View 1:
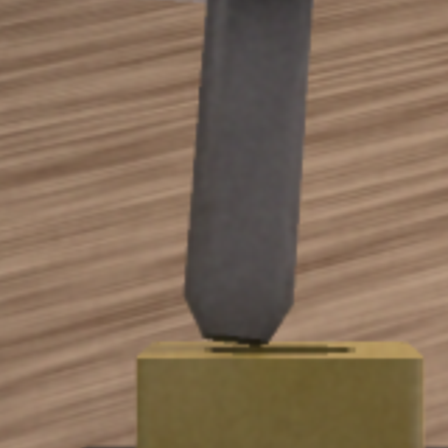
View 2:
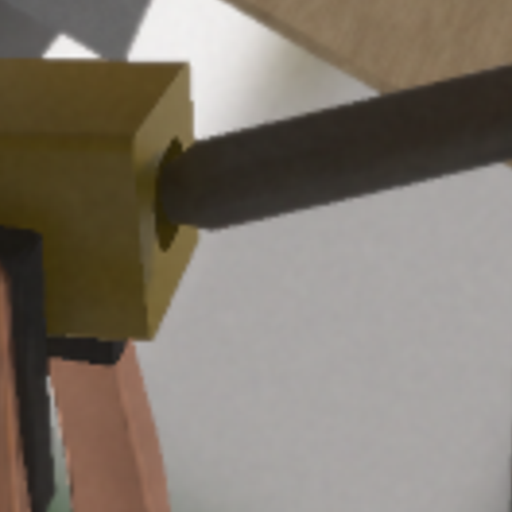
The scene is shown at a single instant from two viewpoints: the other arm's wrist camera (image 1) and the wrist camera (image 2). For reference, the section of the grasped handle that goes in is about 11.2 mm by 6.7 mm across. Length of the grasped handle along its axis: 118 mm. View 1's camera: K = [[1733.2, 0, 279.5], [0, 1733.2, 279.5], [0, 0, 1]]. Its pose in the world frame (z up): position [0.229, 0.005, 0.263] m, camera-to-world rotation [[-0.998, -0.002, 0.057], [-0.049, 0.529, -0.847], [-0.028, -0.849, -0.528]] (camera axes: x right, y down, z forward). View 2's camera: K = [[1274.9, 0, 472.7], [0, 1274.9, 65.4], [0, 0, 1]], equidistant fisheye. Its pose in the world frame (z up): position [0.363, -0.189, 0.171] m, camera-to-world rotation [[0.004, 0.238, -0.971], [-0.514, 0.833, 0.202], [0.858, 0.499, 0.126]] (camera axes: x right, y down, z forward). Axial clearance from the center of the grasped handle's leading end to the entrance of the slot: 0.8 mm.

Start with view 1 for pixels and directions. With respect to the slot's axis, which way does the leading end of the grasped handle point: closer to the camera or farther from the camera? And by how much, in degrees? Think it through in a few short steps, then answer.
If it were straight, the grasped handle would be seen about 86° from end-on
It's seen about 100° from end-on
Its rear end leans 100 - 86 = 14° farther from the camera, so its leading end points closer to the camera
=> Closer, 14°

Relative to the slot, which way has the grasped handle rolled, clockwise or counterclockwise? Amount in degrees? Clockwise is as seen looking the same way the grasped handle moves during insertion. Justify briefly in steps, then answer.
Across its leading end, its midline runs from (203, 336) to (267, 343)
Matched to the slot, that would run from (202, 337) to (269, 342)
So it's rolled about 17° counterclockwise
=> Counterclockwise, 17°

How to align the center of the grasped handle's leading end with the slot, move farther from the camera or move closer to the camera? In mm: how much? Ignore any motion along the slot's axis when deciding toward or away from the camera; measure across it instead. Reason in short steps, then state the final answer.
View 1: leading end at (235, 339), slot at (279, 349)
View 2: leading end at (168, 193), slot at (170, 193)
Let g be the gap along the axis, d the offset away from view 1's camera, and s the offset to the right in view 1
s ≈ -4.4 mm
In view 1 it looks 1.0 mm out along the axis: 1.0 g + 0.07 d = 1.0
In view 2 it looks 0.0 mm across the axis (down is positive): -0.91 d - 0.4 s = 0.0
Solving: g = 0.9 mm, d = 1.9 mm
=> Closer, 1.9 mm

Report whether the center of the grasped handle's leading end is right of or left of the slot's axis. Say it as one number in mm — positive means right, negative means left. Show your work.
Leading end at (235, 339), slot at (279, 349)
Gap along the axis ≈ 0.8 mm
Pushed straight in, it lands at (235, 348)
Its miss has a component of 44.3 px left
Scale that way ≈ 10.16 px/mm
Offset = 44.3 / 10.16 = 4.4 mm
=> -4.4

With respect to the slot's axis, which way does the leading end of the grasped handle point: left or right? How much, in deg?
Left, 4°

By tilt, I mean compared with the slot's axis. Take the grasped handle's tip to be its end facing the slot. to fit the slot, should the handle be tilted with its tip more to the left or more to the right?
right
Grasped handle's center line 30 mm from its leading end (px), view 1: (256, 52)
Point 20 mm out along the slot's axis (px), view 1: (279, 145)
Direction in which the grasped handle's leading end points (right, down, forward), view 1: [-0.07, 0.98, -0.21]
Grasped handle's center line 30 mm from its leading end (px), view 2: (454, 124)
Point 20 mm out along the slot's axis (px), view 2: (358, 198)
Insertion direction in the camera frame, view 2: [-1.00, -0.02, -0.01]
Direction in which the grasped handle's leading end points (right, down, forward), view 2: [-0.97, 0.24, 0.00]
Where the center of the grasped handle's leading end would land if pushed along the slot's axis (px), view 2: (160, 193)
